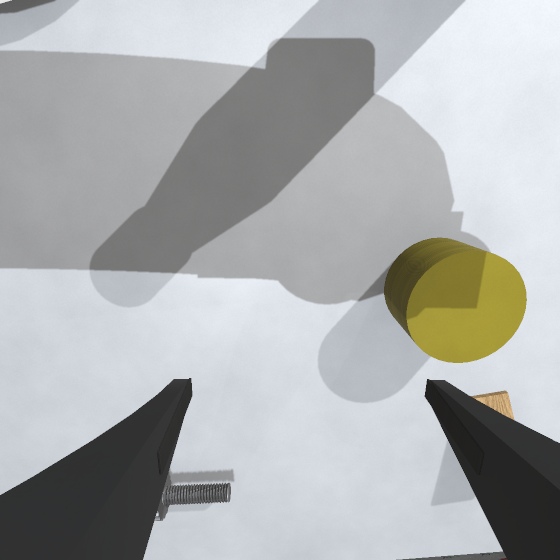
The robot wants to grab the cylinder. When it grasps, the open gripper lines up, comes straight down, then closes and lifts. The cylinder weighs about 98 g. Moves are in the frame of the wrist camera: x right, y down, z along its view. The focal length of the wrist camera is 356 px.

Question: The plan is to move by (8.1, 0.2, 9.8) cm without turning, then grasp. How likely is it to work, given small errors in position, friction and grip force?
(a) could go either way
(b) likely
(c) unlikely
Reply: a

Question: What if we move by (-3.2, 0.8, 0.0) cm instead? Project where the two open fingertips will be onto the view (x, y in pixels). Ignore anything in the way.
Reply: (80, 414) and (314, 415)

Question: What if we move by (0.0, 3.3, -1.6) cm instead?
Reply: (175, 541) and (452, 541)

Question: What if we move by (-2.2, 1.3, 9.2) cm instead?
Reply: (192, 360) and (316, 361)
